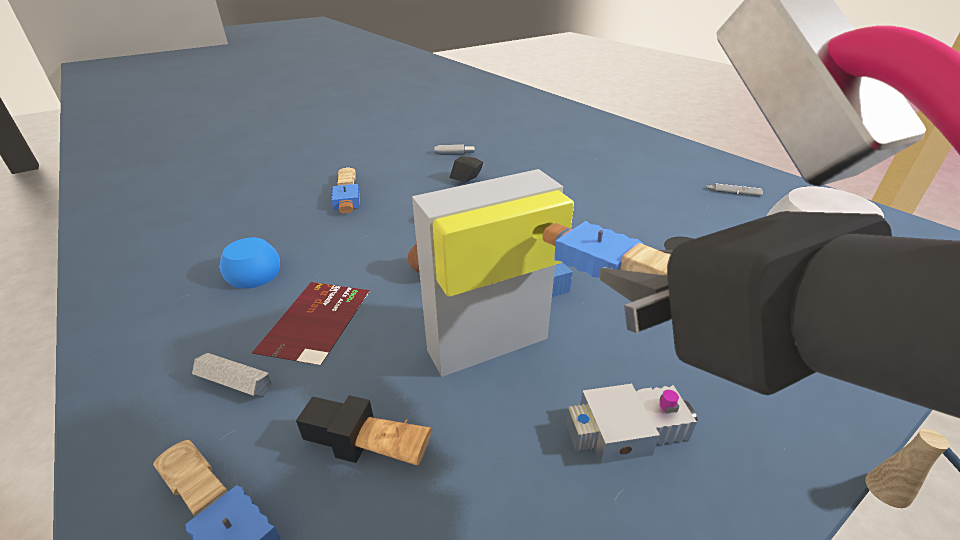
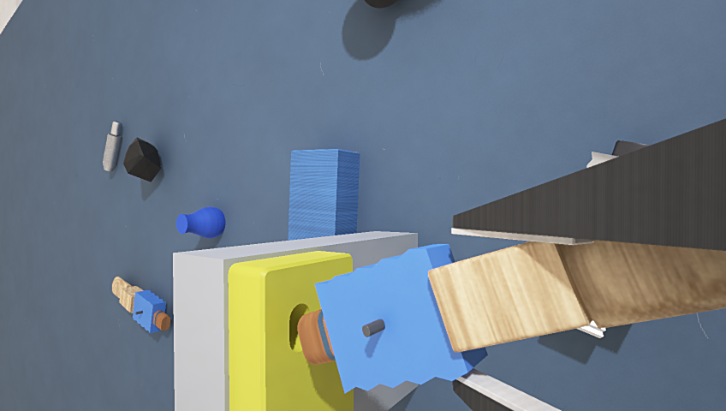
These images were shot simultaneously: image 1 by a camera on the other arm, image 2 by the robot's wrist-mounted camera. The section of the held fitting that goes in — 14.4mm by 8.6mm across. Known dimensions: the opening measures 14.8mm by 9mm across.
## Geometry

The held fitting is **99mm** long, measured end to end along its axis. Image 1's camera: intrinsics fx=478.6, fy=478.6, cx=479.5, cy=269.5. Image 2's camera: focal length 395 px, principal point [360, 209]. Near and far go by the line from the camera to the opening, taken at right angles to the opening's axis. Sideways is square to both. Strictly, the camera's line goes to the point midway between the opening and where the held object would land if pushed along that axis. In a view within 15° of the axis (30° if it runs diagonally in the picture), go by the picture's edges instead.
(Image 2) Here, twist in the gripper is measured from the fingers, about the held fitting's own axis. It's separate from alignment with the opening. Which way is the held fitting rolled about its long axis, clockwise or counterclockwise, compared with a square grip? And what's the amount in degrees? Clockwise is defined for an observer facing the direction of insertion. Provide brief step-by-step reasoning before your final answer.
Across its tip, its midline runs from [304, 315] to [317, 362]
Square in the fingers, that would run from [304, 315] to [317, 362]
So it's rolled about 0°
=> 0°
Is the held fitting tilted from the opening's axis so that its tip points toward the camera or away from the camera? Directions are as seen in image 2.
away
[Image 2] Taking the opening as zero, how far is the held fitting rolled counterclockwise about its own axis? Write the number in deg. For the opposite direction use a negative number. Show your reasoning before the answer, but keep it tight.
Across its tip, its midline runs from [304, 315] to [317, 362]
Matched to the opening, that would run from [304, 315] to [317, 362]
So it's rolled about 0°
=> 0
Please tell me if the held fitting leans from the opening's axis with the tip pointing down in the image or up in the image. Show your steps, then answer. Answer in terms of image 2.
Tip at [310, 339]
50 mm back along its center line: [464, 301]
If it were straight, that would be at [483, 384]
The difference has a component of 74.9 px up in the image
At about 4.82 px/mm, that's 74.9 / 4.82 = 15.5 mm
Its tail end leans asin(15.5 / 50) = 18° that way, so its tip points down in the image
=> down
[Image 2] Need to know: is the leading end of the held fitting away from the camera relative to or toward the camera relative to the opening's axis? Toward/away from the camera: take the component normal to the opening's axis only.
toward
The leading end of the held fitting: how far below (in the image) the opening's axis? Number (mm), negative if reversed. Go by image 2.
2.4
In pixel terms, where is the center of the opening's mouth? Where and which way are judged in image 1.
[543, 230]
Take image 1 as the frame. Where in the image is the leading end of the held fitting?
[549, 232]
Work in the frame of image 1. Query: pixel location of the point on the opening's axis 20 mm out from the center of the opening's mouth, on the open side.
[563, 247]
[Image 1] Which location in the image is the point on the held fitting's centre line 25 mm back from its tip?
[588, 247]
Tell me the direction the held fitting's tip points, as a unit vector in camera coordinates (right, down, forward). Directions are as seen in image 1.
[-0.73, -0.37, 0.58]
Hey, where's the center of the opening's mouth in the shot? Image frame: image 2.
[300, 327]
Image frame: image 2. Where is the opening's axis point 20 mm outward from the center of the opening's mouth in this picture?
[352, 340]
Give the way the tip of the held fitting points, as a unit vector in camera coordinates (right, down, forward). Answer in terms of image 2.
[-0.74, 0.35, 0.58]
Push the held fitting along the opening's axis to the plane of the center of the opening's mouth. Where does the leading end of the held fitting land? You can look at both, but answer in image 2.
[291, 334]
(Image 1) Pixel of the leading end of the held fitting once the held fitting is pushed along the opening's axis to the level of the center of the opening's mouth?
[542, 225]
